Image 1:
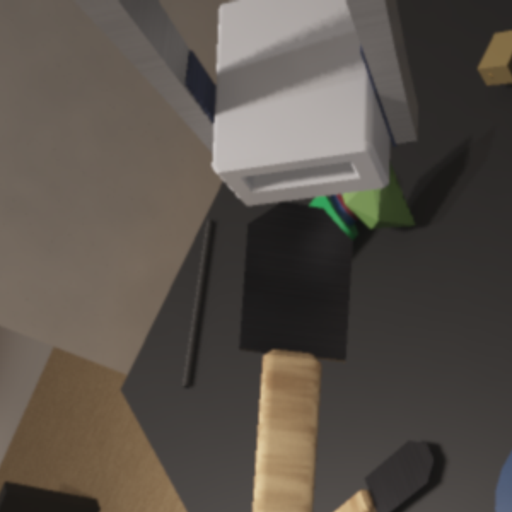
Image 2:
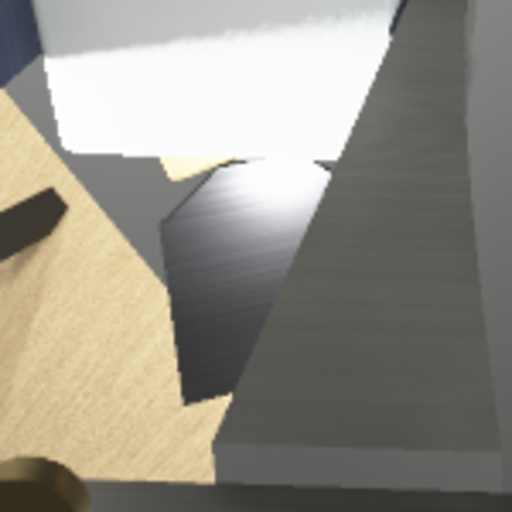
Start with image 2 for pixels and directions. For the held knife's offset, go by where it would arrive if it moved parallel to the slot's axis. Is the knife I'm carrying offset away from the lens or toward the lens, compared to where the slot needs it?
It's offset away from the lens.

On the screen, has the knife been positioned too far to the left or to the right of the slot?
It has been positioned too far to the right.

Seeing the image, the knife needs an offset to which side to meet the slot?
The left

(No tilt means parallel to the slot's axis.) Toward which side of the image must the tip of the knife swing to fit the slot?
Left

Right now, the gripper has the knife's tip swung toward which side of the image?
Right

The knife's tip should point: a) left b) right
a
